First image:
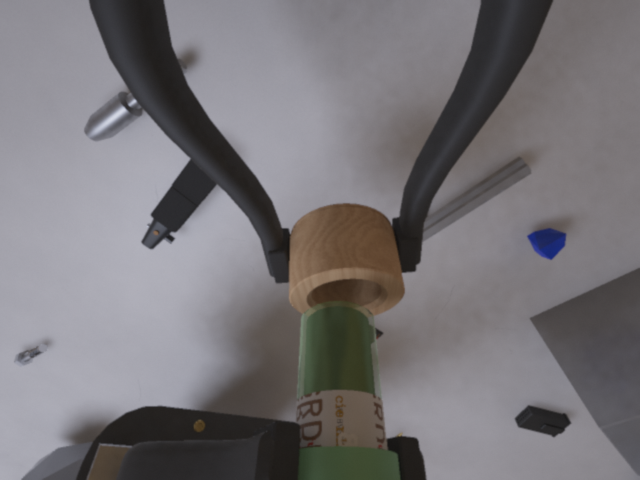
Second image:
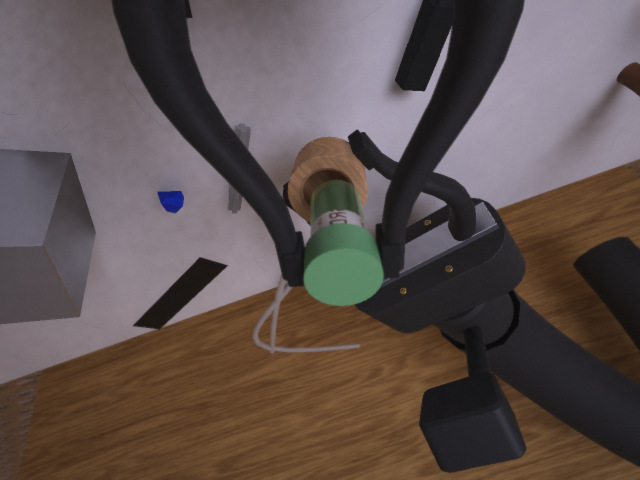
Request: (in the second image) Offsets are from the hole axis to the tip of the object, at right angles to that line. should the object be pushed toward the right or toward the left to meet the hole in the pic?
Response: toward the left
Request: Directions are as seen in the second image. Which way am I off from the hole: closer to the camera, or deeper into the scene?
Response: Closer to the camera.
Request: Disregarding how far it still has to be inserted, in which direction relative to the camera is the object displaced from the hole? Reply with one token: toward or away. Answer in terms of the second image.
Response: toward
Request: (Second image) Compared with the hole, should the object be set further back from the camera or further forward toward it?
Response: Further back
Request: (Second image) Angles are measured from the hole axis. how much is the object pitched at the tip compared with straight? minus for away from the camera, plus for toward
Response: +2°
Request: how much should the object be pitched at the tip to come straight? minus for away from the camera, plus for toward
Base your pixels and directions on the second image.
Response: -2°
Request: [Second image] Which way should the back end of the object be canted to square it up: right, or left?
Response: It should be canted left.
